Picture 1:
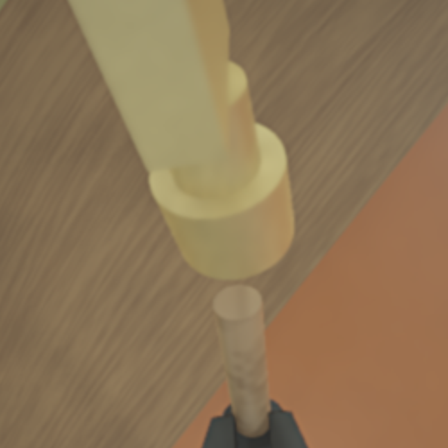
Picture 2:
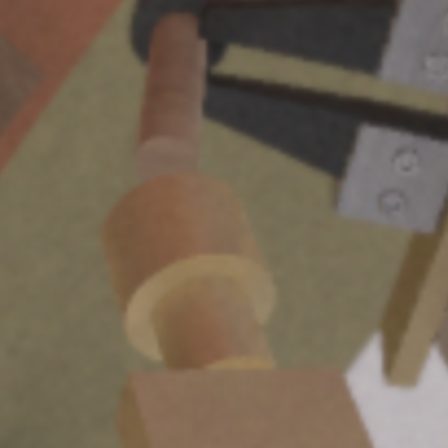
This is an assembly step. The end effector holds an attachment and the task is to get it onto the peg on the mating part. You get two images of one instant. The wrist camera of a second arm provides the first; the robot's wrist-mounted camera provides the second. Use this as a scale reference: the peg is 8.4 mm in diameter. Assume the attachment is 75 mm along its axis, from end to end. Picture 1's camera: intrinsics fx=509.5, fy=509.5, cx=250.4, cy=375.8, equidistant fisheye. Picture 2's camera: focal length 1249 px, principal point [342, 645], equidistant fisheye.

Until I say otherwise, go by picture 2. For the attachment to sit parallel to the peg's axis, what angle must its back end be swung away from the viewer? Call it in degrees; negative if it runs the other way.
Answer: -7
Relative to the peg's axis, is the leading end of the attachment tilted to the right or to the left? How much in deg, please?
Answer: left, 16°
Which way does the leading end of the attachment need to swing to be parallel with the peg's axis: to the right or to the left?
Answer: right
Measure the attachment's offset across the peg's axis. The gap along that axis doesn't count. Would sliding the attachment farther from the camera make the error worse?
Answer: No
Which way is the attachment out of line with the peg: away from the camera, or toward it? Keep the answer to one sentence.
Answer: It is out of line toward the camera.
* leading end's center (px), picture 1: [235, 230]
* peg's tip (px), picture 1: [237, 301]
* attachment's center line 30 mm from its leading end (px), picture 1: [186, 64]
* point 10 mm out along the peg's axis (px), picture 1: [231, 256]
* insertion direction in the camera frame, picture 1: [0.07, 0.60, 0.80]
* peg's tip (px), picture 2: [165, 163]
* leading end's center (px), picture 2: [171, 226]
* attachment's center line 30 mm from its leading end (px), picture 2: [237, 416]
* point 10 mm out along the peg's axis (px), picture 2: [161, 205]
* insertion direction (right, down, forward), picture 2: [-0.06, -0.80, 0.59]
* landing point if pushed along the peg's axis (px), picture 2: [177, 157]
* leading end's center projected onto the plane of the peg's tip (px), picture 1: [244, 306]
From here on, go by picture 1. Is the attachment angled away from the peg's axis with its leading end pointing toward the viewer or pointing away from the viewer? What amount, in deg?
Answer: away, 16°
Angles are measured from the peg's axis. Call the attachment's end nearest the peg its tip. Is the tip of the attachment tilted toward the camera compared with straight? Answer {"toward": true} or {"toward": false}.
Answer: {"toward": false}
